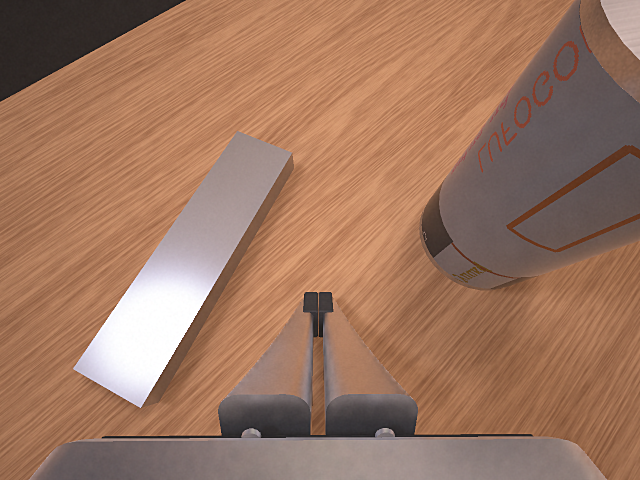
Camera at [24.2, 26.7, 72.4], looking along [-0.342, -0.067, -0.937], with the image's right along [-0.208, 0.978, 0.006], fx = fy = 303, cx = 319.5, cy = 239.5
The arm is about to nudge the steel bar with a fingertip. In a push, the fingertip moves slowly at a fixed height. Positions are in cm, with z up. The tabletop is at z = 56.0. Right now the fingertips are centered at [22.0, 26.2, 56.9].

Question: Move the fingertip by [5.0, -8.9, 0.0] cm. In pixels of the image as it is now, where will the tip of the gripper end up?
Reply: [109, 368]

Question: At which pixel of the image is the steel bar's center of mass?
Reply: [202, 251]

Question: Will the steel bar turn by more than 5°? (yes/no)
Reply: yes

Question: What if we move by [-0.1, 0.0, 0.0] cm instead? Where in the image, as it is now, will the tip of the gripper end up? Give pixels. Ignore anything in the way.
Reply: [318, 301]

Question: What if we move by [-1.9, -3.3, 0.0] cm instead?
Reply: [265, 256]
